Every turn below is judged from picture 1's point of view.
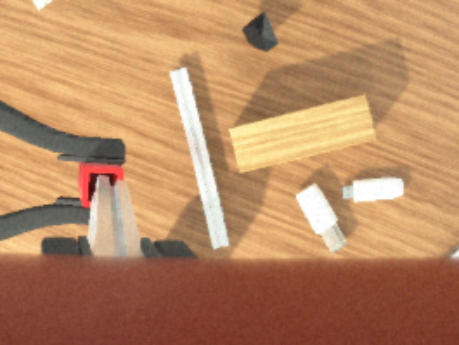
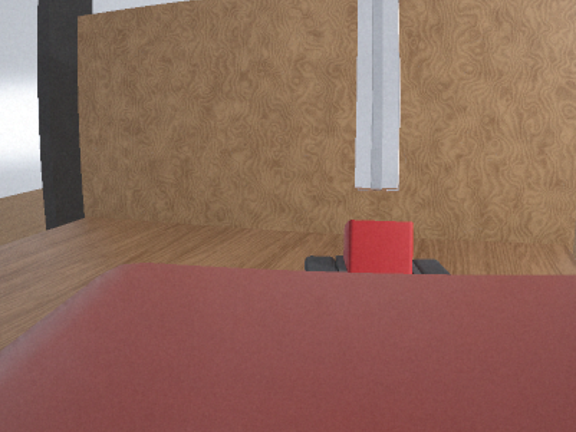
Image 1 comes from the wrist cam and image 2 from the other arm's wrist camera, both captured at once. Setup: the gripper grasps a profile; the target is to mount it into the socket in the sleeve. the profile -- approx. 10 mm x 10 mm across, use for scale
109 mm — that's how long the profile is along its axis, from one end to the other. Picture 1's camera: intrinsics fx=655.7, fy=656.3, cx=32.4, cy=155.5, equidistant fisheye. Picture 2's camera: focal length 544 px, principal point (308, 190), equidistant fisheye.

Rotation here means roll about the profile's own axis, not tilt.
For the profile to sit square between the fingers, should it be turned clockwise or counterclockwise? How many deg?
12° counterclockwise

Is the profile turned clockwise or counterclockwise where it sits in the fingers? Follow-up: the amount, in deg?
12° clockwise
